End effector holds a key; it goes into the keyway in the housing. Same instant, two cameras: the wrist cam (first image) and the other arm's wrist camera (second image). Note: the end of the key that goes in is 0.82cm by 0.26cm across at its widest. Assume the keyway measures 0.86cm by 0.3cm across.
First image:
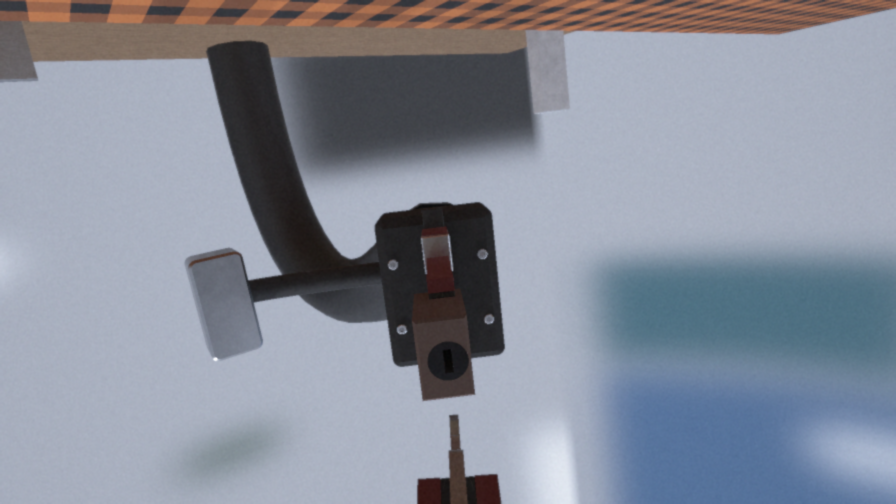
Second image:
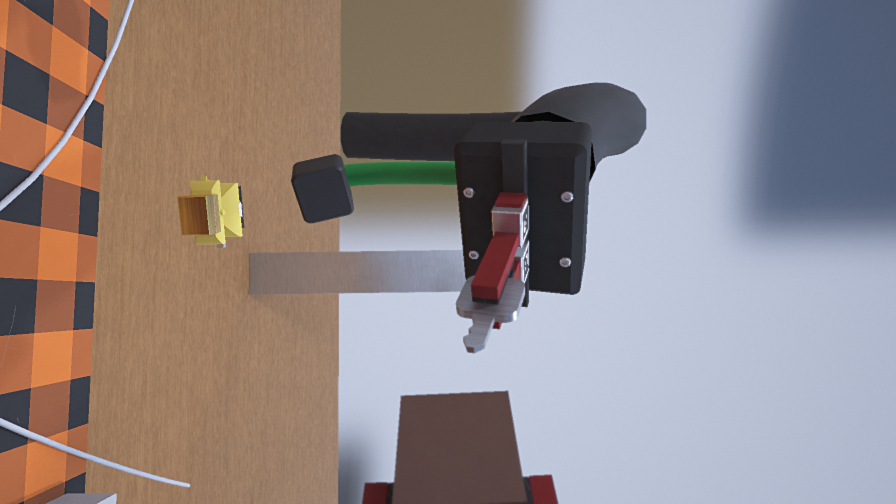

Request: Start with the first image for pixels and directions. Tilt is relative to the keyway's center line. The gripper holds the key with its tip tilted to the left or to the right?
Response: The tip is tilted to the right.

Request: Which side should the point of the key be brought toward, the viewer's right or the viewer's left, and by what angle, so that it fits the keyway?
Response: The viewer's left, 2.0°

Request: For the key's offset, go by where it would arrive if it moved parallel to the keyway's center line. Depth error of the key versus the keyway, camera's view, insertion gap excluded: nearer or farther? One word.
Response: farther

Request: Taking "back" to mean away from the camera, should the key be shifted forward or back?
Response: forward

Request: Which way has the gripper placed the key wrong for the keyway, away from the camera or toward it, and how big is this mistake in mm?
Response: Away from the camera, 5 mm.

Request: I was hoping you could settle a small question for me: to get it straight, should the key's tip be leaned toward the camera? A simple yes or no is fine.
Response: No

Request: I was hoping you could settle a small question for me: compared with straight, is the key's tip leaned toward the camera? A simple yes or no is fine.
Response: Yes
